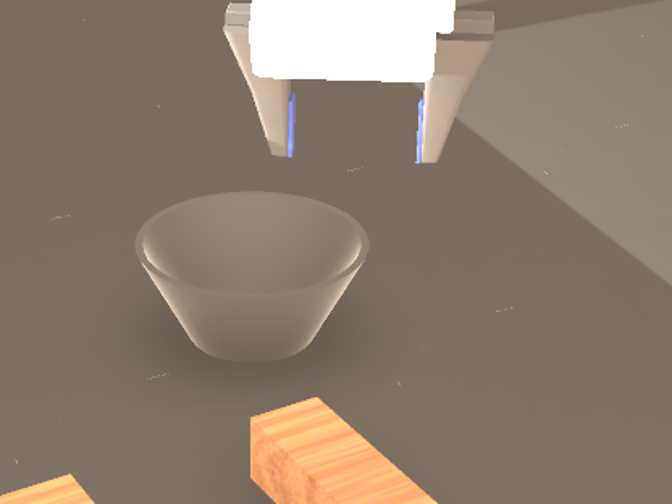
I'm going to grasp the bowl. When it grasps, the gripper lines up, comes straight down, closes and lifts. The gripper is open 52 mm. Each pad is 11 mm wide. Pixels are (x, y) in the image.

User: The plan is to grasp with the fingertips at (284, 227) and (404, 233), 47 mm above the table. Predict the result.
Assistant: The fingers miss it, and close on air.
